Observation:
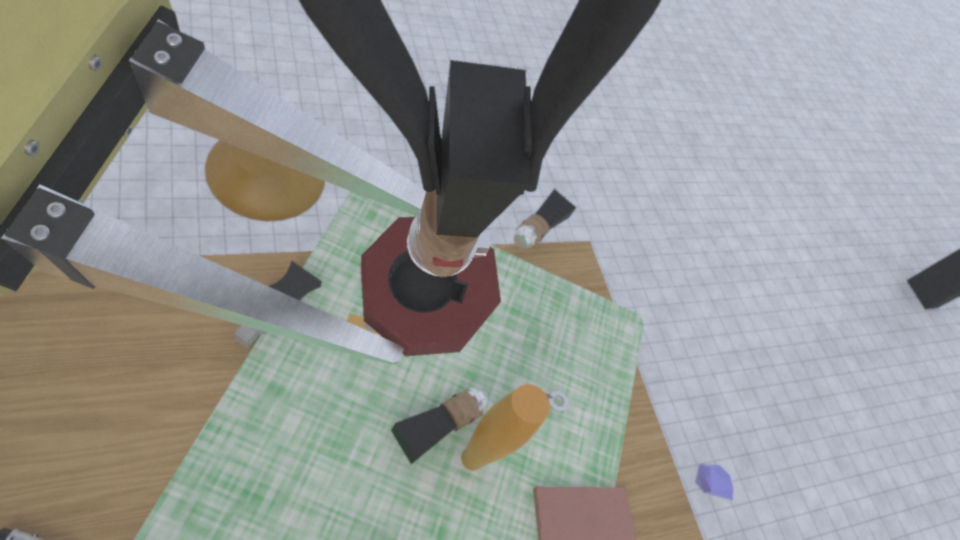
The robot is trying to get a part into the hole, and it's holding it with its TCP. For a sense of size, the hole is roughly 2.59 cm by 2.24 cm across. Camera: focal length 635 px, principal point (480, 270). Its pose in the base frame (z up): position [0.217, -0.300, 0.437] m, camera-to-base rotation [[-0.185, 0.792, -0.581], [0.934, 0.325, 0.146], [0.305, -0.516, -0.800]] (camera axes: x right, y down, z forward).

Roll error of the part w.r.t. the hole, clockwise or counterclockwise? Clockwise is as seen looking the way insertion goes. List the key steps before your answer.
Across its tip, its midline runs from (410, 248) to (466, 252)
Matched to the hole, that would run from (412, 241) to (465, 259)
So it's rolled about 16° counterclockwise
Final answer: counterclockwise
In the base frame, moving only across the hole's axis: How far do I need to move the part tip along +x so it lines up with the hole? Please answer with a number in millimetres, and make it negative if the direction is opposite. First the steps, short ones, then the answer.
Move right ≈ -1.8 mm, along [0.05, 1.00, 0.06]
Move to the far side ≈ -4.7 mm, along [-0.97, 0.03, 0.25]
x: -1.8 × 0.05 + -4.7 × -0.97 = 4.5 mm
Final answer: 4.5
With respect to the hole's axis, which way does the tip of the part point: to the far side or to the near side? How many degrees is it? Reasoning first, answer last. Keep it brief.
If it were straight, the part would be seen about 22° from end-on
It's seen about 24° from end-on
Its rear end leans 24 - 22 = 2° to the far side, so its tip points to the near side
Final answer: near side, 2°
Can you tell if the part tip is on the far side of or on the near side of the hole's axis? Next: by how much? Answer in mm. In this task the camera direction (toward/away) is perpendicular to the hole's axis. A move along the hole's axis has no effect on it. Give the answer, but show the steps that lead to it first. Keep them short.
Tip at (438, 250), hole at (423, 279)
Gap along the axis ≈ 18.4 mm
Pushed straight in, it lands at (432, 269)
Its miss has a component of 12.6 px to the far side
Scale that way ≈ 2.68 px/mm
Offset = 12.6 / 2.68 = 4.7 mm
Final answer: far side, 4.7 mm
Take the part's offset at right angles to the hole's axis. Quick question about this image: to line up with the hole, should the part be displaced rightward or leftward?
It should be displaced leftward.
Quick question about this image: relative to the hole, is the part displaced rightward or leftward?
It's displaced rightward.
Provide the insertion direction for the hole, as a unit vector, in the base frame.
[-0.24, 0.06, -0.97]
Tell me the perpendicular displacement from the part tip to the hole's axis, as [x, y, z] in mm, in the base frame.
[4.5, -1.9, -1.3]
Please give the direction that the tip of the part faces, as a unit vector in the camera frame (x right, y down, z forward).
[-0.21, 0.35, 0.91]
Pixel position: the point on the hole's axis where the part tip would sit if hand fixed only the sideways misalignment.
(429, 261)
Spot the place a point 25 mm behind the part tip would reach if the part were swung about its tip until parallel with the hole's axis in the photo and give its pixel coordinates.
(450, 219)
